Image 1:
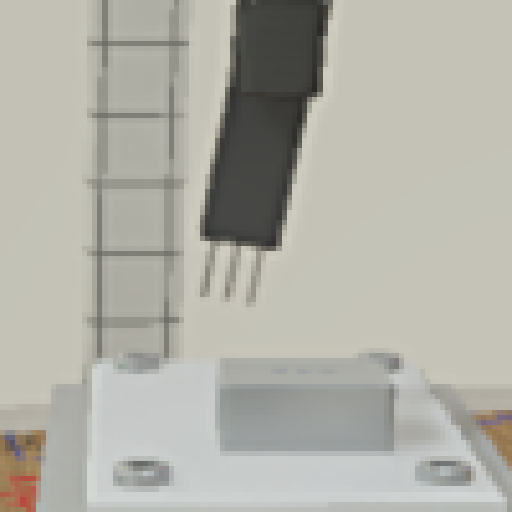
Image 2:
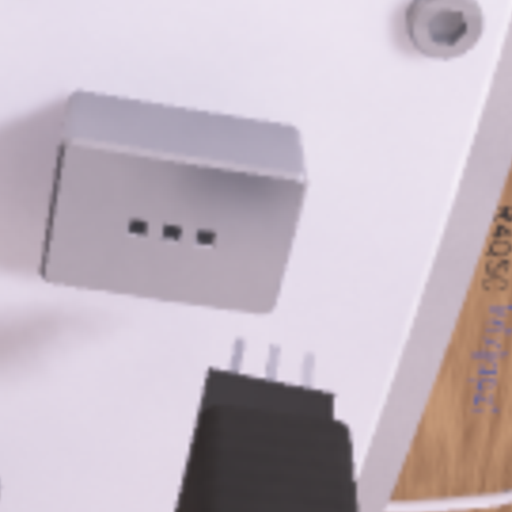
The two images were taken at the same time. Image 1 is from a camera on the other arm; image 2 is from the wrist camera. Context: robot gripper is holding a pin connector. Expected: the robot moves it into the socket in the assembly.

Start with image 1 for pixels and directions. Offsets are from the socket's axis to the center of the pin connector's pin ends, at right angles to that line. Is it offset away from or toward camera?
Away

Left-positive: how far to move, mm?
-8.5 mm

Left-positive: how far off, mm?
8.5 mm

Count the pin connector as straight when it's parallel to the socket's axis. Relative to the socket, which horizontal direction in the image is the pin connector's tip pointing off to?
Left

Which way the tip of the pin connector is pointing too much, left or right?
It points too much to the left.

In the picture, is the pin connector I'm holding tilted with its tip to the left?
Yes

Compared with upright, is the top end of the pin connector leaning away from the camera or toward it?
toward

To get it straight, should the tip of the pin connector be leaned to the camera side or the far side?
Lean it 5.4° to the camera side.

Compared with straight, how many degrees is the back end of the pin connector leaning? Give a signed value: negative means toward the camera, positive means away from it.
-5.4°
